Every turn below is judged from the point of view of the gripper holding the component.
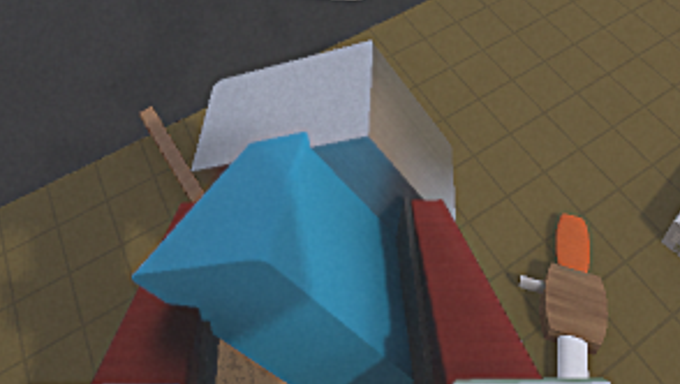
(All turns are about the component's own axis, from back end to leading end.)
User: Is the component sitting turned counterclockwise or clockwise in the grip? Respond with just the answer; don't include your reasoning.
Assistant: Counterclockwise
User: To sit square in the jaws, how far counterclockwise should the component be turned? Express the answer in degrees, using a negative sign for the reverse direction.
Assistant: -30.4
